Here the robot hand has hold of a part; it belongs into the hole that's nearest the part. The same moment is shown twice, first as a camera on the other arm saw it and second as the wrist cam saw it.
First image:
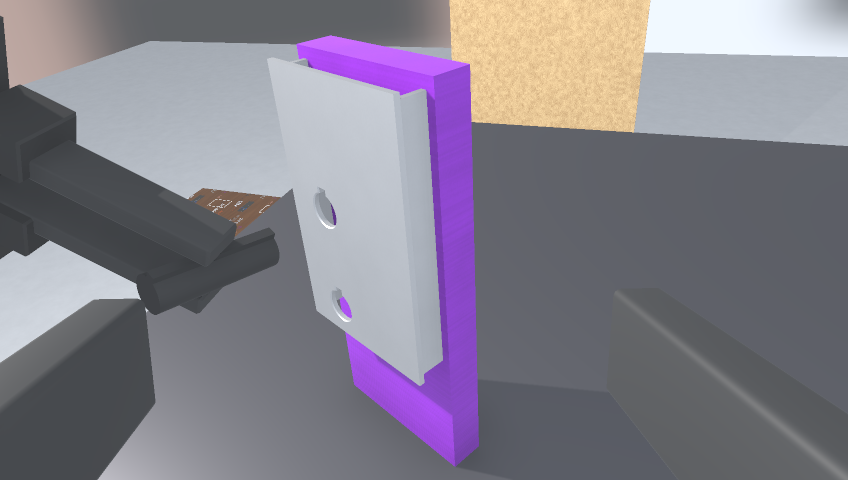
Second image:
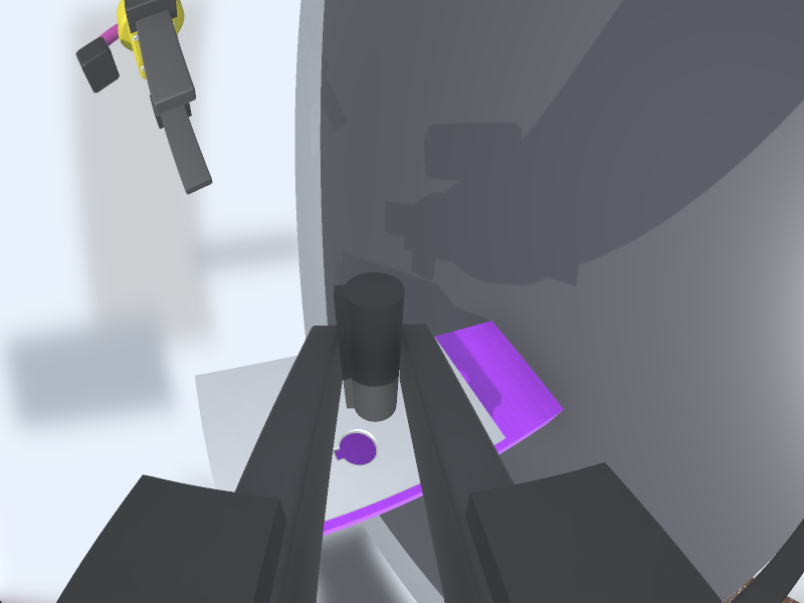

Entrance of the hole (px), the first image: (324, 210)
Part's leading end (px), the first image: (267, 248)
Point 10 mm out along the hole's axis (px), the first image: (307, 218)
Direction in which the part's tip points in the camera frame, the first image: [0.63, -0.31, 0.71]
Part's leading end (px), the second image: (375, 403)
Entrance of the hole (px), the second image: (358, 447)
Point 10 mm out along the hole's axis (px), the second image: (361, 439)
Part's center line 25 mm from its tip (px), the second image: (374, 364)
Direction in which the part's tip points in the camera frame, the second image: [-0.03, 0.79, 0.61]
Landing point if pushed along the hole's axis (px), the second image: (362, 438)
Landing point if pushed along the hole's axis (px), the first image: (329, 219)

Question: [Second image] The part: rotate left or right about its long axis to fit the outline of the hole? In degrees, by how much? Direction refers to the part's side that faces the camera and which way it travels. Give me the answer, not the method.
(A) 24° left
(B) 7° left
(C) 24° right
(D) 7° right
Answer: C

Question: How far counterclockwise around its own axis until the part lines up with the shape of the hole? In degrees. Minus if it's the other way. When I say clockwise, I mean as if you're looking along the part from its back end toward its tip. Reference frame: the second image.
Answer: +24

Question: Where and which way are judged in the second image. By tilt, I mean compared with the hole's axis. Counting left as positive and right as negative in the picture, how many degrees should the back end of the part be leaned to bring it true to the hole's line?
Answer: -11°

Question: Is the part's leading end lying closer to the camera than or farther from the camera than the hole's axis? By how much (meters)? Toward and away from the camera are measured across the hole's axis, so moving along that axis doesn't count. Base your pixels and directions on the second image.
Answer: 0.0051 m farther

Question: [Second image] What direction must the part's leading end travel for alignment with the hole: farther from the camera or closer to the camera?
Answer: Closer
